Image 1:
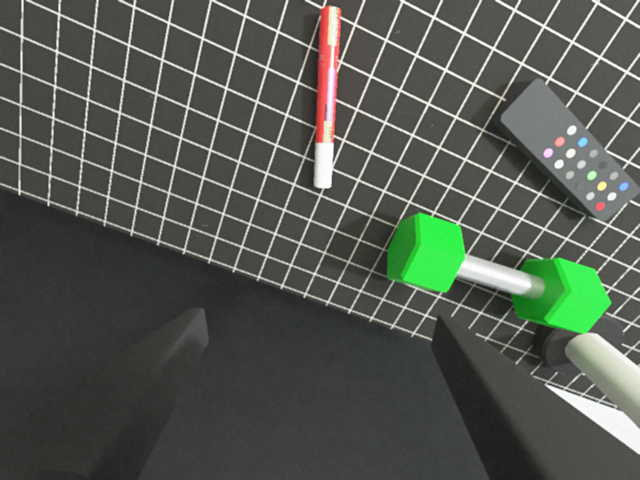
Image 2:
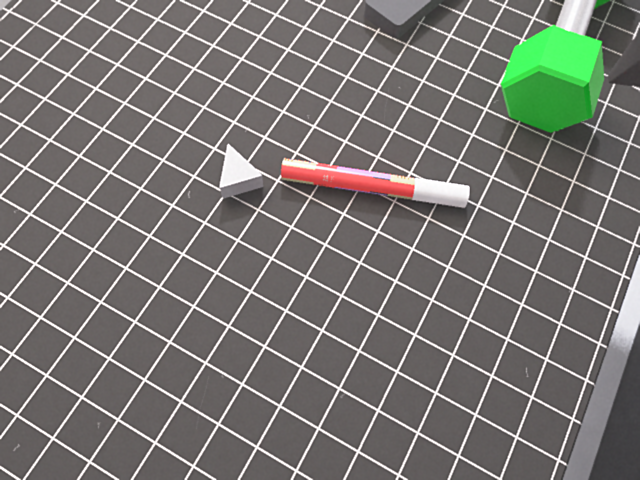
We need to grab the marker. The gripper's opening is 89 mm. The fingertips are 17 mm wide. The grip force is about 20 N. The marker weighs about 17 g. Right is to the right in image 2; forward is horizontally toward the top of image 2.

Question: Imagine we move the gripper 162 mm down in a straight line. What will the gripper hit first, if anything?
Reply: Nothing
